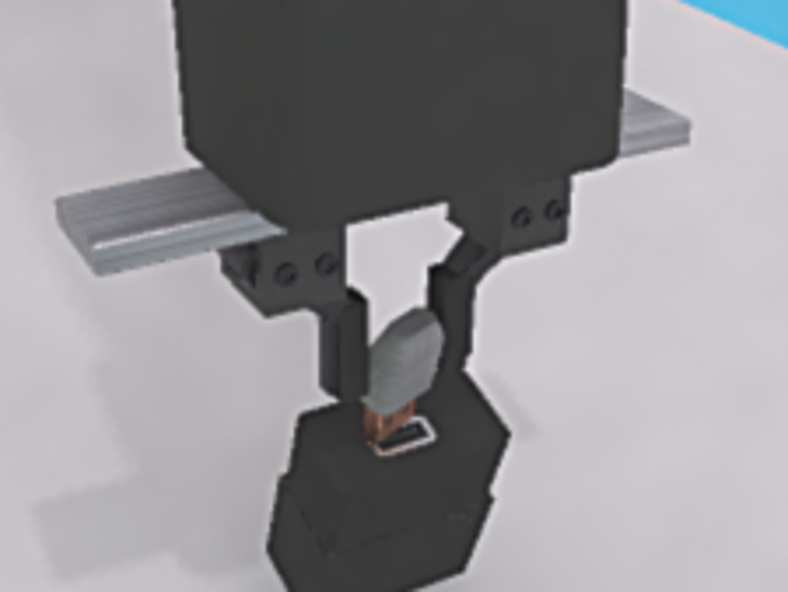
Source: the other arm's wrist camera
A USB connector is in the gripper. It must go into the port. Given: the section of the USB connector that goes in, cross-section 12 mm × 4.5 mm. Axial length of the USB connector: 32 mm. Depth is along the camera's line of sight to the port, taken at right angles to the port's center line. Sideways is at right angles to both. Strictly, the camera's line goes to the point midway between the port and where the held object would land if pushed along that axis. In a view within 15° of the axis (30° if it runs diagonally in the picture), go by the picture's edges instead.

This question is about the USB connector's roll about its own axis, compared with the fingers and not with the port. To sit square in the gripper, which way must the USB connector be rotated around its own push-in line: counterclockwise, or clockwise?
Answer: It must be rotated clockwise, by 18 degrees.
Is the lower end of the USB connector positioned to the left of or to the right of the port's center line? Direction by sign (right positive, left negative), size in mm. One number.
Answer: -3.8
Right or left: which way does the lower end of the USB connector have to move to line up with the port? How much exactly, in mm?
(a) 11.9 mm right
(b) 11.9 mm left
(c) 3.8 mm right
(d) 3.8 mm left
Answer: c
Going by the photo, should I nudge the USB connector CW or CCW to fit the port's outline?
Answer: Nudge it 17° CW.
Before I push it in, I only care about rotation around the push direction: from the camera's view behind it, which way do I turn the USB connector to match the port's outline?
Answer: Clockwise
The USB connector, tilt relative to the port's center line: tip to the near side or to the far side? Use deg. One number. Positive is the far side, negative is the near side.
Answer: 0
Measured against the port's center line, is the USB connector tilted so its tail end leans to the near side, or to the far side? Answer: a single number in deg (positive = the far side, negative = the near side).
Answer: 0
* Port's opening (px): [401, 436]
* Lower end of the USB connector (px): [385, 426]
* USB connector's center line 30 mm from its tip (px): [410, 330]
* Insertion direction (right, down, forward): [0.00, 0.67, 0.74]
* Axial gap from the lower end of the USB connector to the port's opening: 2.2 mm
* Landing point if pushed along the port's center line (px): [384, 432]
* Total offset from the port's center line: 3.9 mm
